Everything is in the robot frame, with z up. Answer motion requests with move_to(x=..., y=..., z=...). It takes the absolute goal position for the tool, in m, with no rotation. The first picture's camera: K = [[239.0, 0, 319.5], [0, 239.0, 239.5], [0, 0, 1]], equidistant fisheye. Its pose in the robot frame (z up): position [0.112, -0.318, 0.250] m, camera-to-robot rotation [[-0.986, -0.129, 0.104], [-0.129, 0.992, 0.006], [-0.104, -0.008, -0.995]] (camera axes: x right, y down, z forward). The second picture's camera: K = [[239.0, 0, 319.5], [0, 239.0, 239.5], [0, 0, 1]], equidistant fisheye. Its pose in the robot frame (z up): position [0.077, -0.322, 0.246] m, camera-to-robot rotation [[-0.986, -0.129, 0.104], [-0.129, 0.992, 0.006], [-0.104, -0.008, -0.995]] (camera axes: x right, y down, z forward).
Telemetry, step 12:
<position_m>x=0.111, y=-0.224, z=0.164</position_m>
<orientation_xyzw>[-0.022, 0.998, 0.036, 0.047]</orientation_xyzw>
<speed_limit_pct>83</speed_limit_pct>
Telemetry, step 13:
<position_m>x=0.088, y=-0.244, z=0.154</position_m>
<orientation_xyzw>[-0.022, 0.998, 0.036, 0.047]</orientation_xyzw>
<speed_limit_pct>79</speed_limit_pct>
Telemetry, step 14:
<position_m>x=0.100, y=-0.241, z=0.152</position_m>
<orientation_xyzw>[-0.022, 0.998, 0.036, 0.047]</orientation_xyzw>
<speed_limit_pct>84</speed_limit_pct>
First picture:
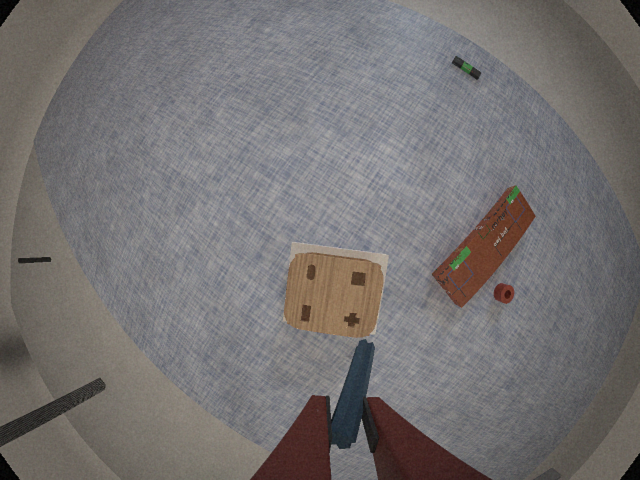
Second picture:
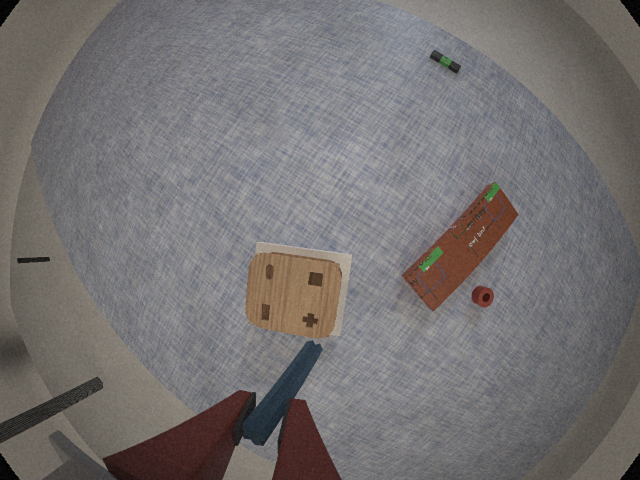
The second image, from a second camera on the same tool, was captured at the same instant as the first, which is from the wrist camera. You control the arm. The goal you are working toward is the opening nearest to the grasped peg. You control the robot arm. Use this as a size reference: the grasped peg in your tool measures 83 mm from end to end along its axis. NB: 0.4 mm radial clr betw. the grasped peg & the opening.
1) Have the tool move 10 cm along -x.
move_to(x=0.000, y=-0.241, z=0.152)
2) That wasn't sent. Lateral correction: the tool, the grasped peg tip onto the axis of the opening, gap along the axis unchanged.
move_to(x=0.109, y=-0.245, z=0.152)
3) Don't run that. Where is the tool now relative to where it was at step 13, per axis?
x=0.012, y=0.003, z=-0.002
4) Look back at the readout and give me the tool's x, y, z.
x=0.100, y=-0.241, z=0.152
